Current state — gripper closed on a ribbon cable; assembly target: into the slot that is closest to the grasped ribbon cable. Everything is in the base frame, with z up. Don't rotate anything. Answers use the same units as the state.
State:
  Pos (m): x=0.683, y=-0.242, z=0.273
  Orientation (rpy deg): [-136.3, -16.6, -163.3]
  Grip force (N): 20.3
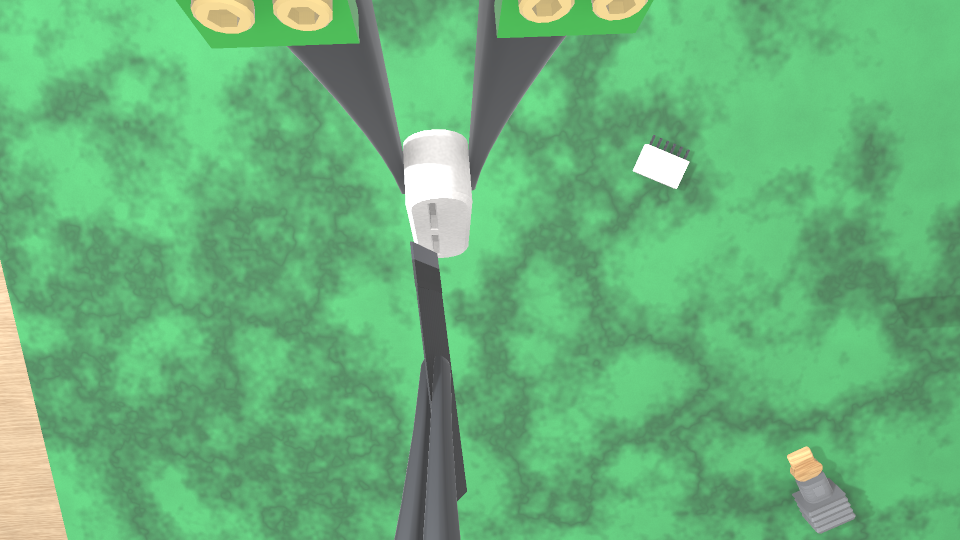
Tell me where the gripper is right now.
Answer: x=0.683, y=-0.242, z=0.273
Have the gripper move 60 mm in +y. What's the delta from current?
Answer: x=0.000, y=0.060, z=0.000
